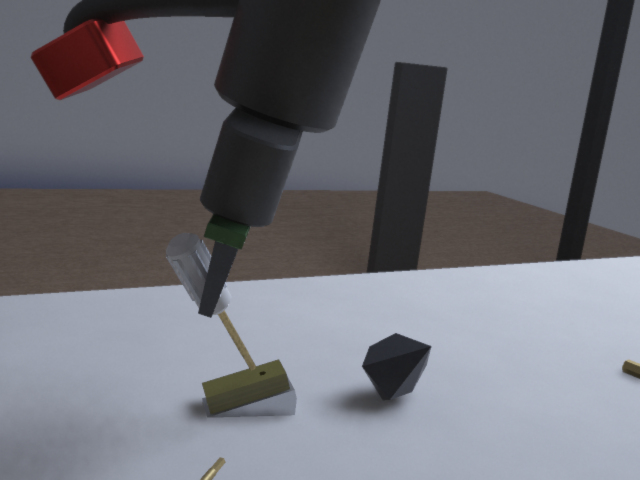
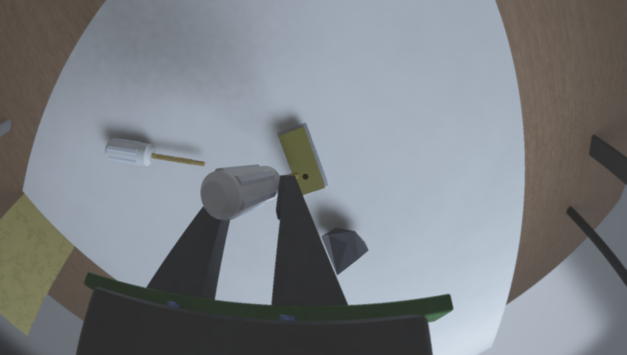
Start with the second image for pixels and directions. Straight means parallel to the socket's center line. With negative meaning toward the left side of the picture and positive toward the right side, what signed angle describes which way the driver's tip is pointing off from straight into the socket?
+14°
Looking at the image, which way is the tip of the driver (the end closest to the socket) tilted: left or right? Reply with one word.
right
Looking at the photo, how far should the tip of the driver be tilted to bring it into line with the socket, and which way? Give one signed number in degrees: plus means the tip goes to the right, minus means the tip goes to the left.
-14°
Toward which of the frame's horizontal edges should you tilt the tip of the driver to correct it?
Toward the top edge
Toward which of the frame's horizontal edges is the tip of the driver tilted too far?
Toward the bottom edge
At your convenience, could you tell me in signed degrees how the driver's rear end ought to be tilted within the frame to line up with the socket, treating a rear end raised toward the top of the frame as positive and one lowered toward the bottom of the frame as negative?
-9°
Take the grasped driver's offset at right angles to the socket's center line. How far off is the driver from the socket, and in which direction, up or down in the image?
2.6 mm up
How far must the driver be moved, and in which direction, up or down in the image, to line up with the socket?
2.6 mm down
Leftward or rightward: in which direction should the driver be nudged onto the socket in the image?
Rightward
